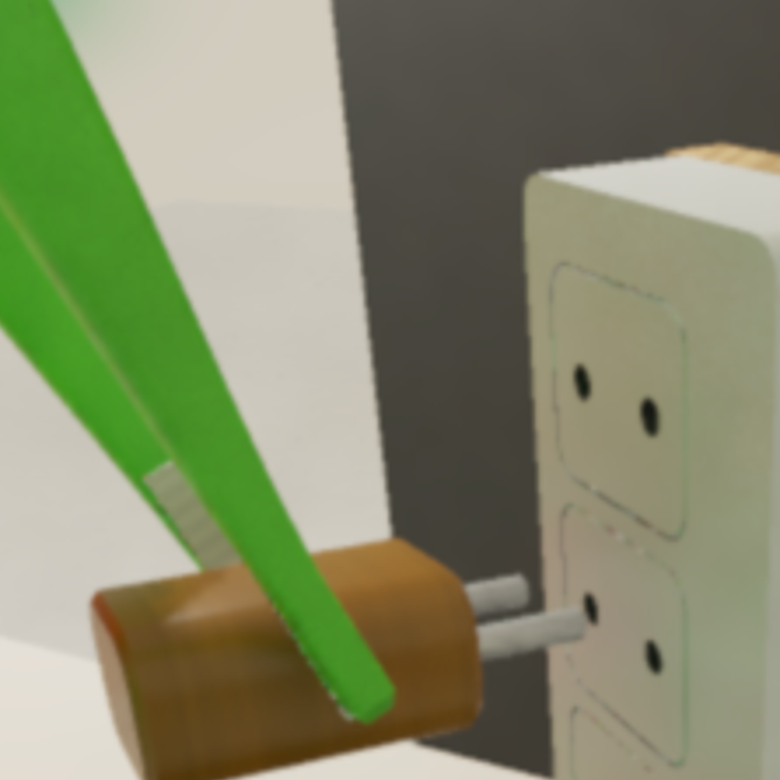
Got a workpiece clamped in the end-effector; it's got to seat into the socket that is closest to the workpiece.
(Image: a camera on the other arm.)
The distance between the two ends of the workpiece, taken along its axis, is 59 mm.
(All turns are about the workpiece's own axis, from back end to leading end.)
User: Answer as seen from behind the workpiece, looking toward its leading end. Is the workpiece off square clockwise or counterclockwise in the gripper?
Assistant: Clockwise

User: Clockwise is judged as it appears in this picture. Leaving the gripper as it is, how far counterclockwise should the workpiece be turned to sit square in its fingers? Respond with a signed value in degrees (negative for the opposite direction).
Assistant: 9

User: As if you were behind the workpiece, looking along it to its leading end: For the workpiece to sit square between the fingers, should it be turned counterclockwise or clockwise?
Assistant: Counterclockwise
